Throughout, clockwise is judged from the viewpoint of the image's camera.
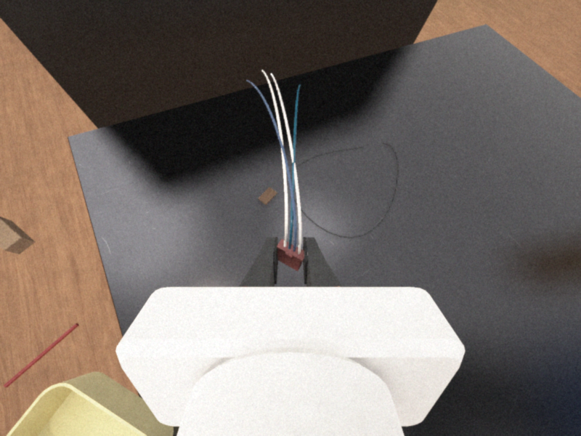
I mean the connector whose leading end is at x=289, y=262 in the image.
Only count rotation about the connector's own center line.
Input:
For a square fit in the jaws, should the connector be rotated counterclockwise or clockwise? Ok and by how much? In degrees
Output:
29.0° counterclockwise

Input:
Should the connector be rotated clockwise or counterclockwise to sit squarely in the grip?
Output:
Counterclockwise
